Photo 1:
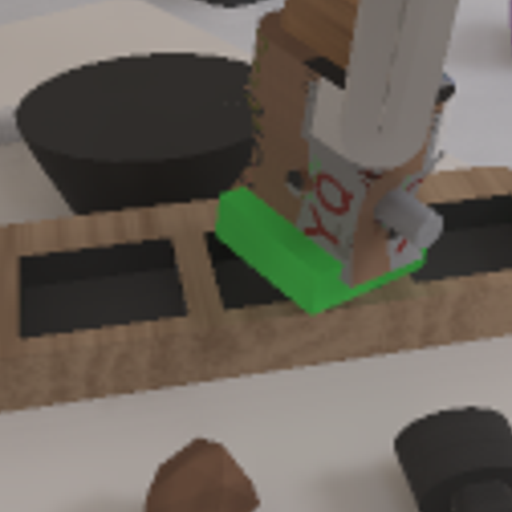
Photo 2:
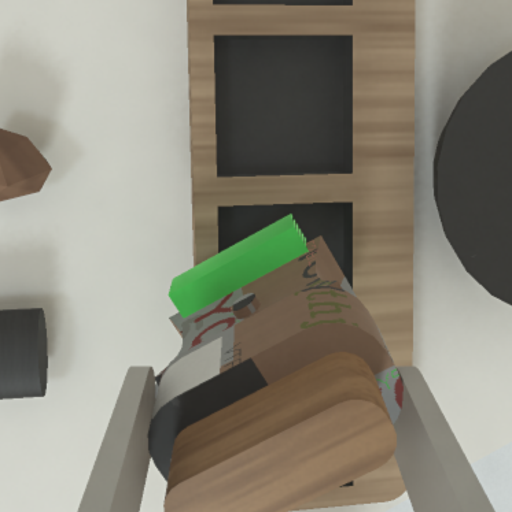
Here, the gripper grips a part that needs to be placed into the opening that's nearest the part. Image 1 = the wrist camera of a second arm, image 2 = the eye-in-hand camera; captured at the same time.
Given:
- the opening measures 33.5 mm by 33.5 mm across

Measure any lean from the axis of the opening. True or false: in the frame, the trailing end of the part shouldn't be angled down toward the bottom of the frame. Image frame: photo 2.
True
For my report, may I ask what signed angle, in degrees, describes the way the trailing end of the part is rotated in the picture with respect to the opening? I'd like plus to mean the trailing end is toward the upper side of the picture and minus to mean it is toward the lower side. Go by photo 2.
-9.0°
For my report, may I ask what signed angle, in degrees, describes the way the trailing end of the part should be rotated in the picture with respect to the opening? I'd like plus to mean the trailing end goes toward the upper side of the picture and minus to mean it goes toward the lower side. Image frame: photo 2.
+9.0°
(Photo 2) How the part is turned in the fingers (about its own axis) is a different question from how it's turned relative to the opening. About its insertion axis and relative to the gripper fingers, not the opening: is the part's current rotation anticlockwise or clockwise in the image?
anticlockwise
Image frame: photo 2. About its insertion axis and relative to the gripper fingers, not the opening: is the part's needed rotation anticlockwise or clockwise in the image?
clockwise
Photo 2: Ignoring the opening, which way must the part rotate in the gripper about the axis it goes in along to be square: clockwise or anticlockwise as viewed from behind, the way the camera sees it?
clockwise
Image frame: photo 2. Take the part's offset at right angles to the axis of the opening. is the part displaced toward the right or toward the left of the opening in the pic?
toward the left
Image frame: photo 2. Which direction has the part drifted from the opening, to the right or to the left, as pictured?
It has drifted to the left.
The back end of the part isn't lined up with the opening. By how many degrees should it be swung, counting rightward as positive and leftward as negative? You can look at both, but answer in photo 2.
+7.2°
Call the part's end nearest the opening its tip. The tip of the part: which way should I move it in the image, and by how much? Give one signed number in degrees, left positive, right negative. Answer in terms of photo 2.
7.2°
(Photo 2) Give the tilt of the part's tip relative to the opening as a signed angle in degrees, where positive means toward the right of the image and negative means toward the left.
+7.2°
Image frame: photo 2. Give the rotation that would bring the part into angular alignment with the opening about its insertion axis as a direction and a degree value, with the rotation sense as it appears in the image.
clockwise 29.7 deg
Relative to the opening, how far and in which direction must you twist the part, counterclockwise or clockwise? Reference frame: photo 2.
Twist it 29.7° clockwise.
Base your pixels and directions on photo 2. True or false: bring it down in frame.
False
